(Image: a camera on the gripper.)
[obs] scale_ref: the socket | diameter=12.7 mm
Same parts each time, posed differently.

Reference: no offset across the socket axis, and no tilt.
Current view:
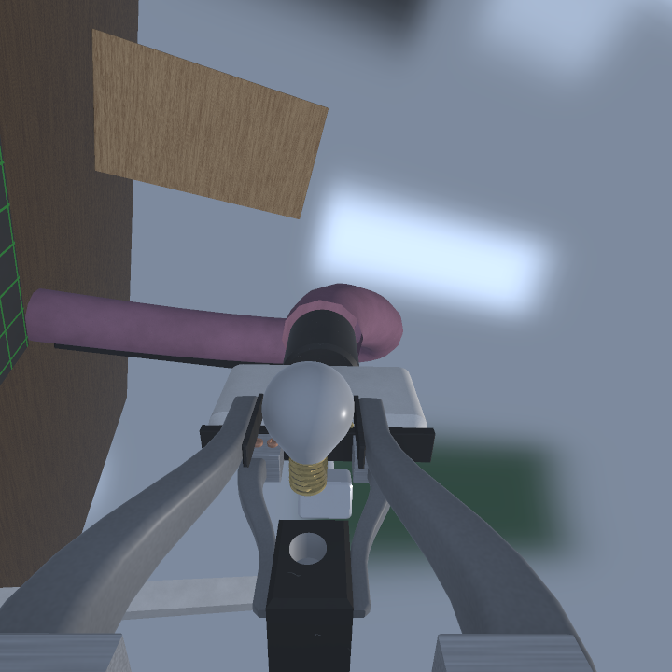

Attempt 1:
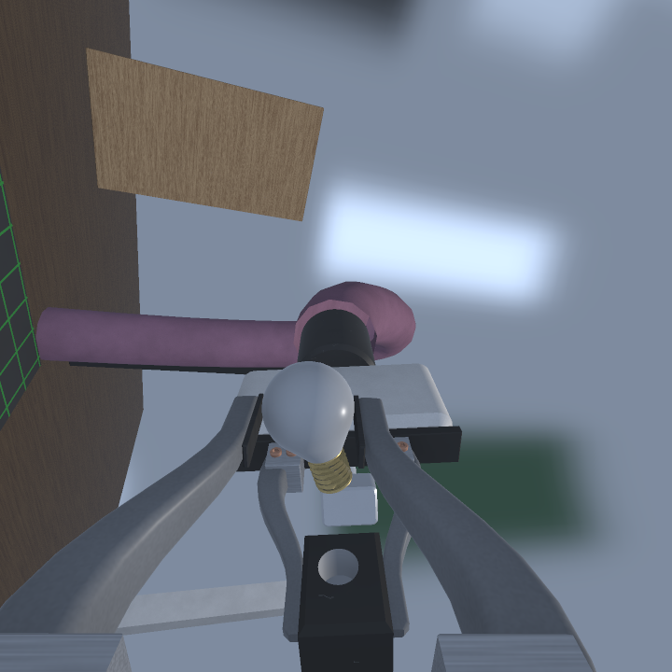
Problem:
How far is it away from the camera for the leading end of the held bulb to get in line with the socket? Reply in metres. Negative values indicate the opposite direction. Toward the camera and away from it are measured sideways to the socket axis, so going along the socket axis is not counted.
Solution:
-0.010
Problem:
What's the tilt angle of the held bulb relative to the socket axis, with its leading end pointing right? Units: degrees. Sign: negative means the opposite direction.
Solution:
+14
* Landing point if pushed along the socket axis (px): (337, 540)
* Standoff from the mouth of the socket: 0.025 m

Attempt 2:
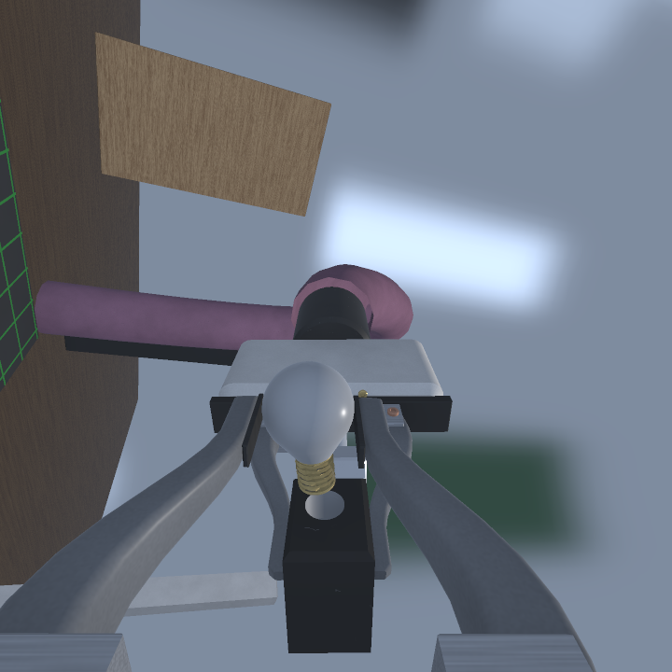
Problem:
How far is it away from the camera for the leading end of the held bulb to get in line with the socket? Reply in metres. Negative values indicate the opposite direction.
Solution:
0.000
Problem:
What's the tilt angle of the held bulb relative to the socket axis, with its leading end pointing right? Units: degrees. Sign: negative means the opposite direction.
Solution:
+4
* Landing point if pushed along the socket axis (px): (317, 503)
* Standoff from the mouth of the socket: 0.009 m

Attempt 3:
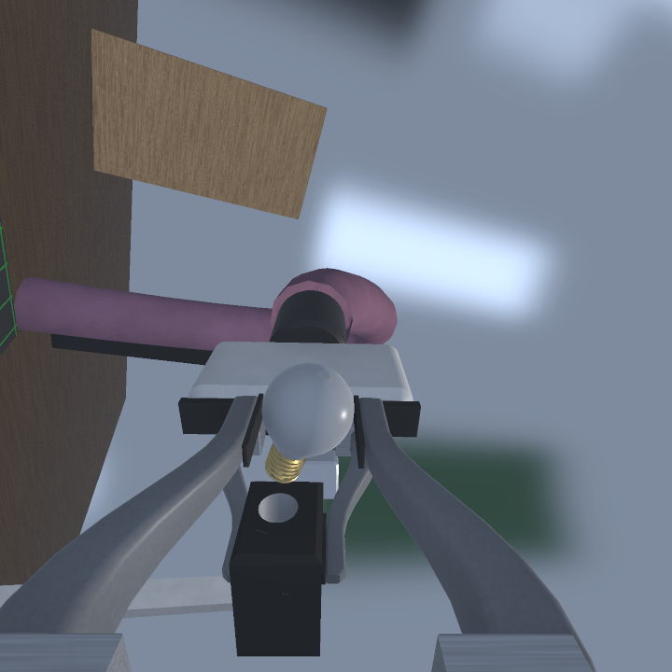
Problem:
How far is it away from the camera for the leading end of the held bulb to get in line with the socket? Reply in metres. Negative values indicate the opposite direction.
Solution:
-0.005
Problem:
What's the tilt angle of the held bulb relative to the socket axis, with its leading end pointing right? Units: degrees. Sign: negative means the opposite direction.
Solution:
-17
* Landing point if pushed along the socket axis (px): (282, 496)
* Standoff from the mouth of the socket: 0.011 m

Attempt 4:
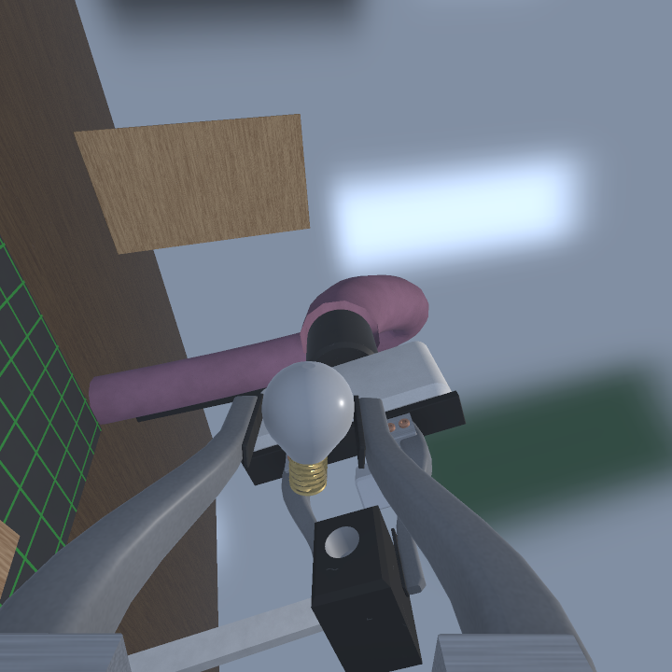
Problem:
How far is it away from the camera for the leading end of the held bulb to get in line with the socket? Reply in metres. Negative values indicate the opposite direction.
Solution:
+0.004
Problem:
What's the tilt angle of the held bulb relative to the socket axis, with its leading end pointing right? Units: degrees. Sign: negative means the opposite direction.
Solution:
-19
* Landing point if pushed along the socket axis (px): (340, 554)
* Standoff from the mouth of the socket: 0.032 m

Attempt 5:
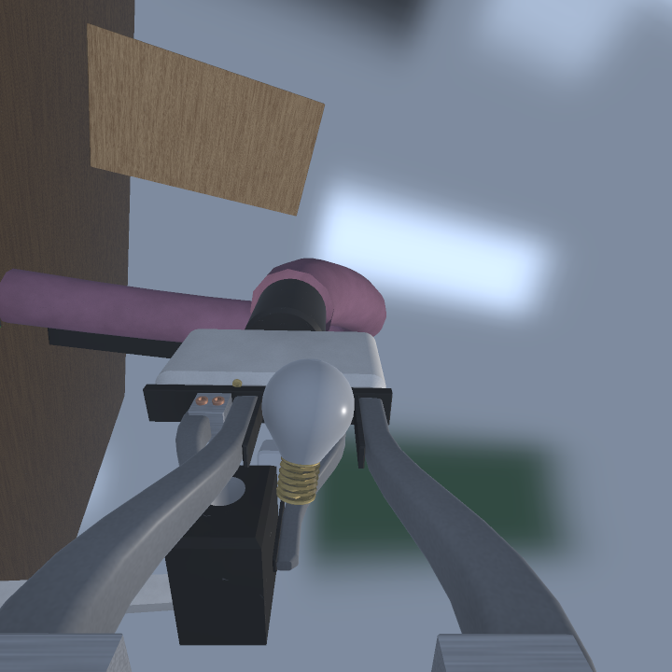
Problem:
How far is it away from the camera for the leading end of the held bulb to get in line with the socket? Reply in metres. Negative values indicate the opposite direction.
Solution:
+0.010
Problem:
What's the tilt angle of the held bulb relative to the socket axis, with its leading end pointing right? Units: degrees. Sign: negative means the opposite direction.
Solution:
-10
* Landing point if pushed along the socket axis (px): (295, 504)
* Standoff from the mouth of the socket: 0.003 m

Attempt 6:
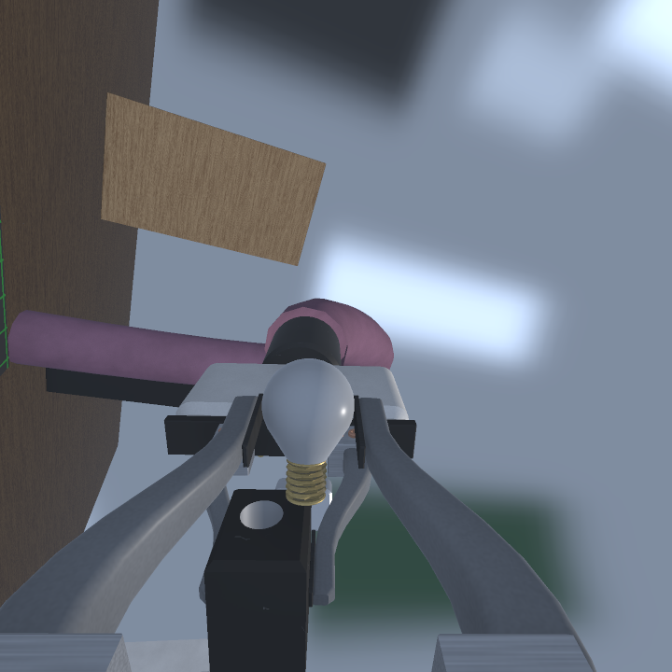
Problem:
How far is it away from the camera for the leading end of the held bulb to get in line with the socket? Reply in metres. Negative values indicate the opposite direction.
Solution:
+0.002
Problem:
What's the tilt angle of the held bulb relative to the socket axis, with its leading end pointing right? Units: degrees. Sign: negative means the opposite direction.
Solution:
-2
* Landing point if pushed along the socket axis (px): (305, 516)
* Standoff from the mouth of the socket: 0.007 m

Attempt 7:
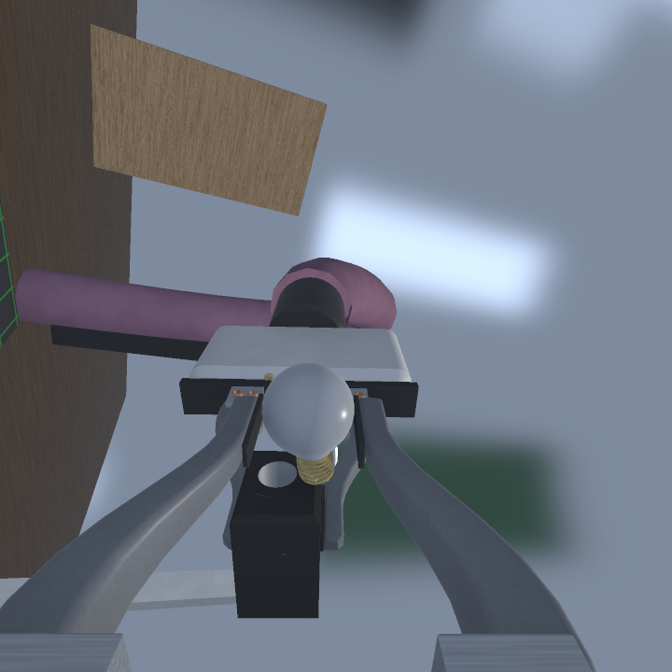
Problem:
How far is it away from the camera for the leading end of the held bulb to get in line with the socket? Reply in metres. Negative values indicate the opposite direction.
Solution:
+0.002
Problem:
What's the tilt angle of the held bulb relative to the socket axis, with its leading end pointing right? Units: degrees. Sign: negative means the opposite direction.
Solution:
+6
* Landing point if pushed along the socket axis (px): (316, 475)
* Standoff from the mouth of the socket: 0.002 m
